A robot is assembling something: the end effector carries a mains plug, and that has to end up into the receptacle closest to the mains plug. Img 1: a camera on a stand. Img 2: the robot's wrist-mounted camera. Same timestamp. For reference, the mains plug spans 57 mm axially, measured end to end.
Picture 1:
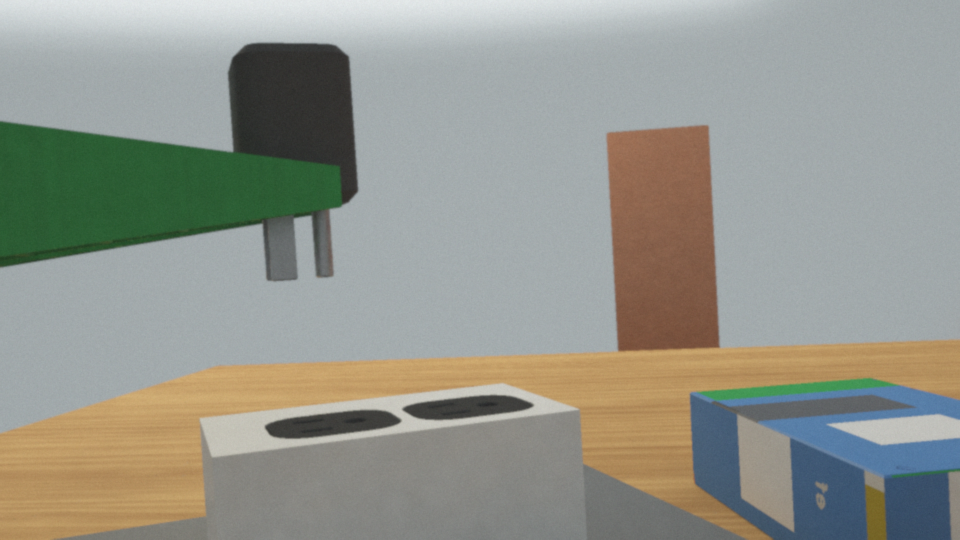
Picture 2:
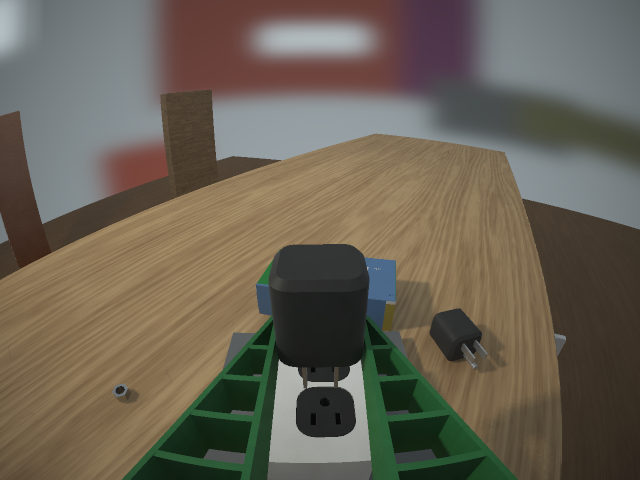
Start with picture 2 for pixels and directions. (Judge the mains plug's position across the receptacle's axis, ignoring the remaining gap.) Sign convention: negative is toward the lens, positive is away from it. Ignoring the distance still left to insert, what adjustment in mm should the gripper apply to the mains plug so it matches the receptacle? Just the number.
5.2

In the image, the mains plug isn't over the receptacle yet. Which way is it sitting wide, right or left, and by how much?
Left, 2.5 mm
